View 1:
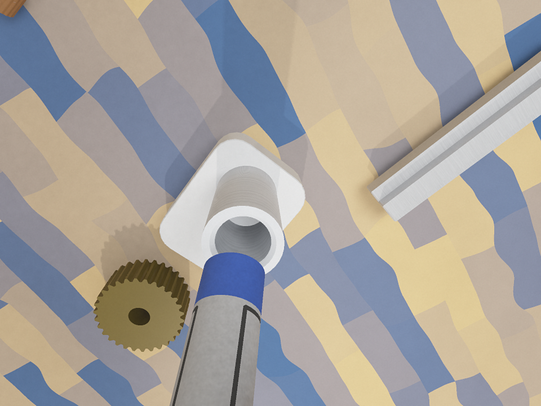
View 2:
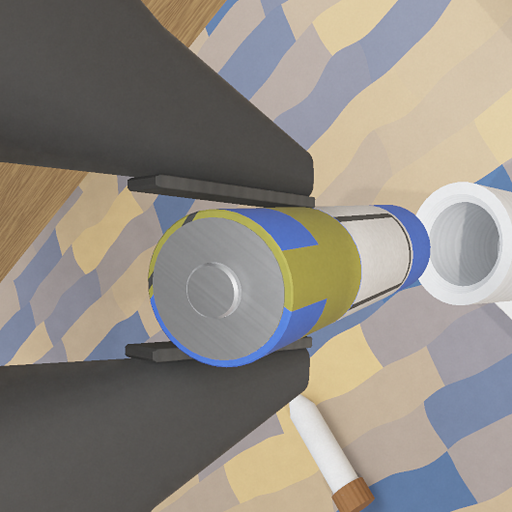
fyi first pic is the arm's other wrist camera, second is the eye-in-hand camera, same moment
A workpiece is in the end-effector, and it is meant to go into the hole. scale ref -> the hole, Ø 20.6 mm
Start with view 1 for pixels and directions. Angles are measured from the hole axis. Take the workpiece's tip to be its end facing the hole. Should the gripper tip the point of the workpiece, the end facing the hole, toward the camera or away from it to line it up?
Away from it
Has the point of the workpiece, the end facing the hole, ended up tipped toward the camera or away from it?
Toward the camera
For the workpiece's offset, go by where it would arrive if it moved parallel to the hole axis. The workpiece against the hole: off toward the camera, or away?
toward the camera
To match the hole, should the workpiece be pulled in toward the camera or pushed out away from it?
Pushed out
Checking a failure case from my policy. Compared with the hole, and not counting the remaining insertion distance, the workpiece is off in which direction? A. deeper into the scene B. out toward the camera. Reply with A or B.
B
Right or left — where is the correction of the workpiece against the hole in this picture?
Right
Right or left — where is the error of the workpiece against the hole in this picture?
Left
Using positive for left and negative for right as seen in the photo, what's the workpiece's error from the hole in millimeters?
+2.0 mm
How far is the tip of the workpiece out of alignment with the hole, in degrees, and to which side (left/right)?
4 degrees, right
